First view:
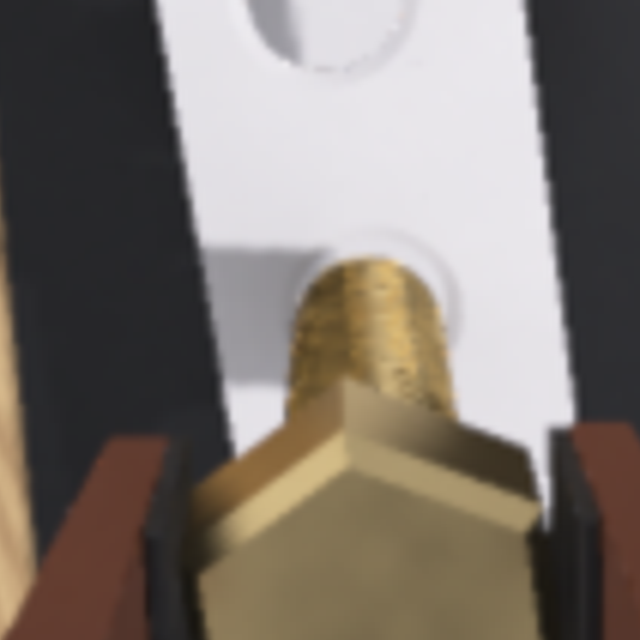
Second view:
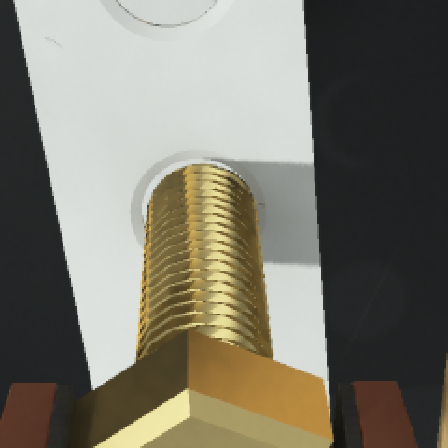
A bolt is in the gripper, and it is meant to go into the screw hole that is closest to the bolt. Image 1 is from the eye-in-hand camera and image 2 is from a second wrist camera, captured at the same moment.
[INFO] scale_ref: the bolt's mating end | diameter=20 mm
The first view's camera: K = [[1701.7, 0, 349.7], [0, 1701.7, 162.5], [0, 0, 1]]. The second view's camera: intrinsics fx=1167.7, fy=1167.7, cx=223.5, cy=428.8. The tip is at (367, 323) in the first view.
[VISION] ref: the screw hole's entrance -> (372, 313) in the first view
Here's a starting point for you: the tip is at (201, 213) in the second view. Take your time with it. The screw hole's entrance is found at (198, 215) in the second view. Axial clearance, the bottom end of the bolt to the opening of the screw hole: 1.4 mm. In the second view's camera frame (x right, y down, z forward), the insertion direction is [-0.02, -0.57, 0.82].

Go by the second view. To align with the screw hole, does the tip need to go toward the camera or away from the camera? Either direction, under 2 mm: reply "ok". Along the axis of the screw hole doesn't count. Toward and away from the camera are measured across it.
ok
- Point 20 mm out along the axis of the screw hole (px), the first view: (374, 364)
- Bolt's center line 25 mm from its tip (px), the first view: (369, 388)
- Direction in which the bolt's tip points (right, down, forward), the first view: [0.00, -0.22, 0.98]
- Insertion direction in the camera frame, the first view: [0.00, -0.22, 0.98]
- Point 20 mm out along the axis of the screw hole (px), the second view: (198, 266)
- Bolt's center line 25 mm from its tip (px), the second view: (202, 280)
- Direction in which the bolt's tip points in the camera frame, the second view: [-0.02, -0.58, 0.82]
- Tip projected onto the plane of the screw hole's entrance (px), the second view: (201, 210)
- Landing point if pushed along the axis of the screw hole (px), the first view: (367, 320)
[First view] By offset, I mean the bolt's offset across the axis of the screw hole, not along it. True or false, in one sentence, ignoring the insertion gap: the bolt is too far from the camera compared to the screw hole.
True, it is too far from the camera.
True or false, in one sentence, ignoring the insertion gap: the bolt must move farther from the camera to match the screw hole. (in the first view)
False, it must not move farther from the camera.
